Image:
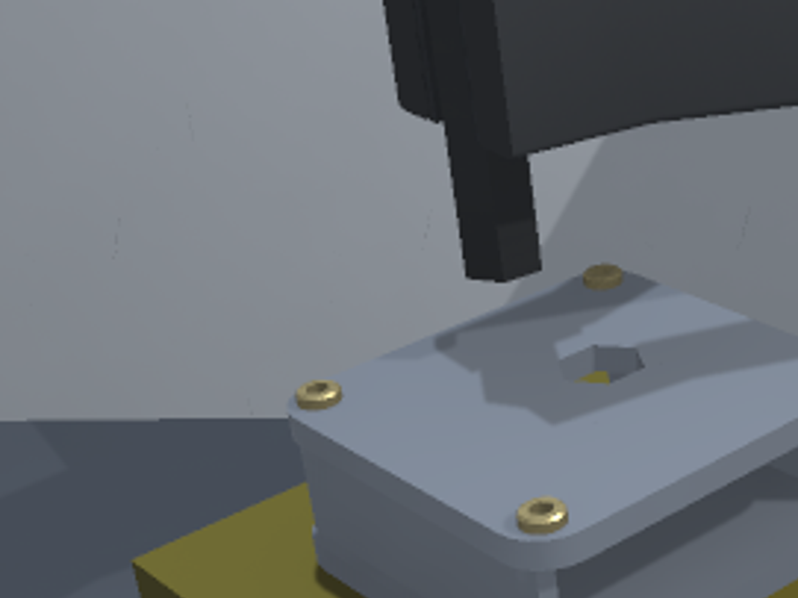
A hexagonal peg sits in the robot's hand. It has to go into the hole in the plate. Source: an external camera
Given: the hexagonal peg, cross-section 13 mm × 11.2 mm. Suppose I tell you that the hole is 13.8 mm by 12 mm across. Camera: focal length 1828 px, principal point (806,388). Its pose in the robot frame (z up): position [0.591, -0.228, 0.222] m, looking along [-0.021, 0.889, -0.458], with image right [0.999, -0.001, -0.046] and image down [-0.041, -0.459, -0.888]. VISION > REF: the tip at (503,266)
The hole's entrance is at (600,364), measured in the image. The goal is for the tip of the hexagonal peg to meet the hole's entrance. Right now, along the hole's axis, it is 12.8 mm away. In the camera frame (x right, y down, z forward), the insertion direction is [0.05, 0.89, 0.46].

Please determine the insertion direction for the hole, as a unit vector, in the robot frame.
[0.00, 0.00, -1.00]
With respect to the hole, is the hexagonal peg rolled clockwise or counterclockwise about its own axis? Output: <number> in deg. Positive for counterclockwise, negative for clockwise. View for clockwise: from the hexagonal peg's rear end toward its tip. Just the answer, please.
-6.6
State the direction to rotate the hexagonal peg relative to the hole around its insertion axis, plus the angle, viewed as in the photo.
counterclockwise, 6.6°
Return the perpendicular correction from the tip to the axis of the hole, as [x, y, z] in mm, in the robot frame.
[14.2, -8.6, 0.0]
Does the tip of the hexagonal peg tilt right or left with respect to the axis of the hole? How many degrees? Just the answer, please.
0.1° right
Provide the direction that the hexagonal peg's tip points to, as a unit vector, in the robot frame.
[0.00, 0.00, -1.00]
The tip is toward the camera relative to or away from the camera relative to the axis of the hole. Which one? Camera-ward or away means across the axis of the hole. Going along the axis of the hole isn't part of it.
away
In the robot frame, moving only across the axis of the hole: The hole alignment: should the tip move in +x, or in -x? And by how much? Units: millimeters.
14 mm +x
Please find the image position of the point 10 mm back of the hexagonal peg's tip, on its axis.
(495,203)
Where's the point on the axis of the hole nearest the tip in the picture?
(592,285)
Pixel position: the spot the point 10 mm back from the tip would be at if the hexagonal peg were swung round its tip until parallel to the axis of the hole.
(495,203)
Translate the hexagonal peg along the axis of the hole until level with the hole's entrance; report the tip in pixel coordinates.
(513,342)
